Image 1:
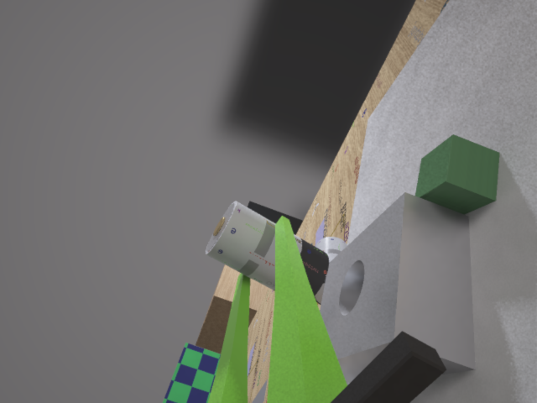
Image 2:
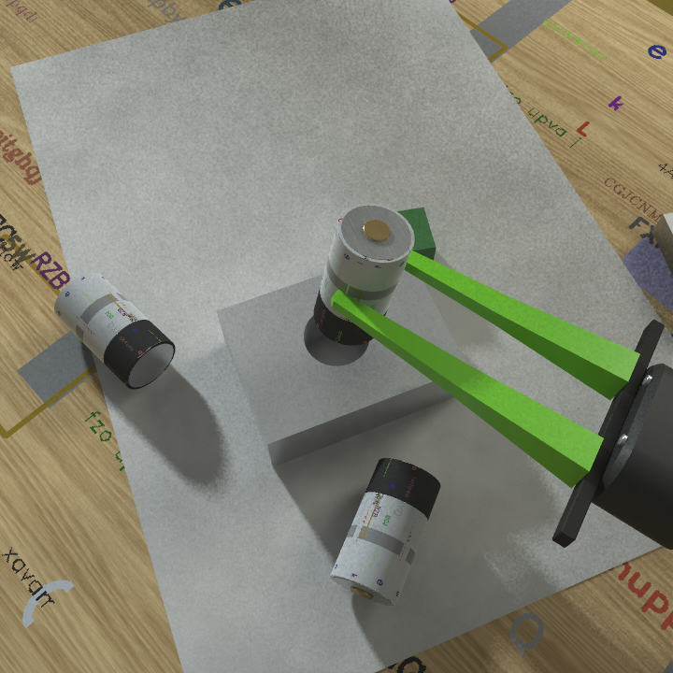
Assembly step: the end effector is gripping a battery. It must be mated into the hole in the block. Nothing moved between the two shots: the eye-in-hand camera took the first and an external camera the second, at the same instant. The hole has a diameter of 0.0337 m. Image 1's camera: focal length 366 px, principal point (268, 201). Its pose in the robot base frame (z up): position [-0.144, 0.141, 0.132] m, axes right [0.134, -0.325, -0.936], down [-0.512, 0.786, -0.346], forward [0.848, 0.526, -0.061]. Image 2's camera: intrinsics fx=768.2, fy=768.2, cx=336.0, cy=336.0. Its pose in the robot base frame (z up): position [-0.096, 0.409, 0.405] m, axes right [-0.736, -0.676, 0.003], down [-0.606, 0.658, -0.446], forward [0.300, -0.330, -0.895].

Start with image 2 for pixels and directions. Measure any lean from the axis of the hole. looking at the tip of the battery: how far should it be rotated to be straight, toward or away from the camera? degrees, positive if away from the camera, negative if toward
+8°
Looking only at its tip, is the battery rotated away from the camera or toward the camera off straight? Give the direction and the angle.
Toward the camera, 8°
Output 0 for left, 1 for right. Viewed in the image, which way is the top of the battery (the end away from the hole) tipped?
1
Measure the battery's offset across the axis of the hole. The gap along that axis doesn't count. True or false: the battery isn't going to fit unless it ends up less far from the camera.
False
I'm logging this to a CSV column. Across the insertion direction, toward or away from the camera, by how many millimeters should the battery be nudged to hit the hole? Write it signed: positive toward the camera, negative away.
-3
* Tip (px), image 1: (312, 277)
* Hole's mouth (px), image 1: (351, 287)
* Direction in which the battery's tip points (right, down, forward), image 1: [0.84, 0.50, 0.21]
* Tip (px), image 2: (347, 317)
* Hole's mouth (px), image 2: (336, 335)
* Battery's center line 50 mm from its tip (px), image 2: (370, 249)
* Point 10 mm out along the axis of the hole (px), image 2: (336, 326)
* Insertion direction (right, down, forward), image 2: [0.00, 0.45, 0.90]
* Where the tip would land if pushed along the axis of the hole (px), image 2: (346, 340)
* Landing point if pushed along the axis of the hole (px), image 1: (352, 292)
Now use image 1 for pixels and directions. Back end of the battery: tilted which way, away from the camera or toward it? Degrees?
Toward the camera, 10°
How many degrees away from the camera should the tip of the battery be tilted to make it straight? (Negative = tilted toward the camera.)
-10°
